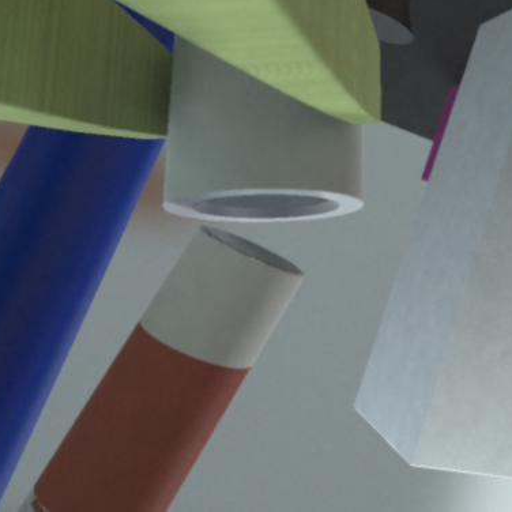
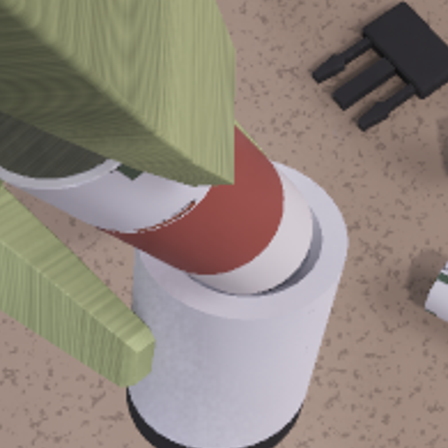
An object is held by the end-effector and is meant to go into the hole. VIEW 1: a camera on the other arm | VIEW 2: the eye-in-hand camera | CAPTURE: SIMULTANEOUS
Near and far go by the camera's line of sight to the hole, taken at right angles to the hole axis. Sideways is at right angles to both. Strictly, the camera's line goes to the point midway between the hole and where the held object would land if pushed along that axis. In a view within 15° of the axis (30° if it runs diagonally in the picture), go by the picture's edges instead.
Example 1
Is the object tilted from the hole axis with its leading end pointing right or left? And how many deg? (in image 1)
Right, 28°
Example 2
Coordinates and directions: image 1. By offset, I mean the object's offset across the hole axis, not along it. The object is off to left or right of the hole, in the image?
Left
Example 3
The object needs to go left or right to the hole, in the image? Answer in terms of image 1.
Right
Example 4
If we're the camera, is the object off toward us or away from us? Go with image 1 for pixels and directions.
away from us
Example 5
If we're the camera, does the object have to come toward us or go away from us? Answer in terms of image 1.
toward us
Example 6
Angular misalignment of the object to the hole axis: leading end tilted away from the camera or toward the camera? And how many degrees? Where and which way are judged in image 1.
Toward, 15°
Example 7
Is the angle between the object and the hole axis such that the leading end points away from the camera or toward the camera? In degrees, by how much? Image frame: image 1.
Toward, 15°
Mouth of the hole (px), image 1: [268, 207]
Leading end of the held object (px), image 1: [254, 249]
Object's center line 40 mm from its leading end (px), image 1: [130, 453]
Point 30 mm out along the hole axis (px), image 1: [263, 374]
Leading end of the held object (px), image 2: [247, 231]
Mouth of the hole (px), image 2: [245, 234]
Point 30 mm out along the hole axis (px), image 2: [266, 118]
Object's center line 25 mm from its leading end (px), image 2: [198, 194]
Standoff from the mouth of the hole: 7.4 mm
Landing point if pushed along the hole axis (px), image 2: [243, 256]
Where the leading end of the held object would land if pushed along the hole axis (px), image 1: [256, 211]
